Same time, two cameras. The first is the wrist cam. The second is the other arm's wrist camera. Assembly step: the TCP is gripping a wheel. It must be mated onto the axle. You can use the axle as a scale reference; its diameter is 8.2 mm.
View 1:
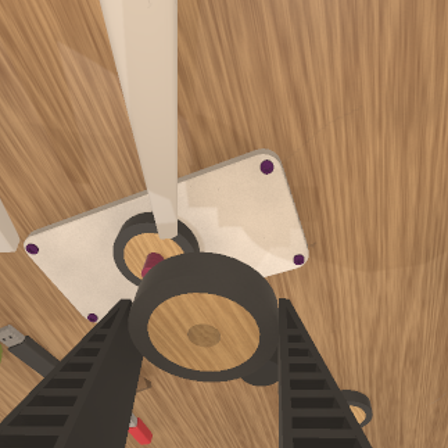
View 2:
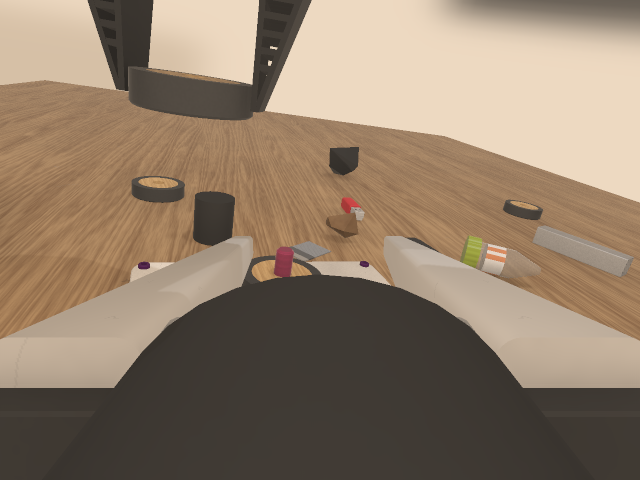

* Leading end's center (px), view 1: (208, 309)
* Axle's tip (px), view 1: (150, 276)
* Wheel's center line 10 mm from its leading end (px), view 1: (204, 335)
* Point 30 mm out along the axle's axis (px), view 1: (134, 324)
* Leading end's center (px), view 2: (193, 109)
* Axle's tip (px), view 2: (285, 249)
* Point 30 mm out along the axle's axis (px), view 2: (294, 186)
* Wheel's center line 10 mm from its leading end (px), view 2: (194, 77)
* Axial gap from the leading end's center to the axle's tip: 59.1 mm
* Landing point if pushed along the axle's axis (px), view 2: (186, 270)
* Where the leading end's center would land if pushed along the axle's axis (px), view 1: (224, 205)
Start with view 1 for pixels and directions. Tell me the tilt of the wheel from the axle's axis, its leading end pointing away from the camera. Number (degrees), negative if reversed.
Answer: 0
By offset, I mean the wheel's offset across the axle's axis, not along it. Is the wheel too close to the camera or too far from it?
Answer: Too close
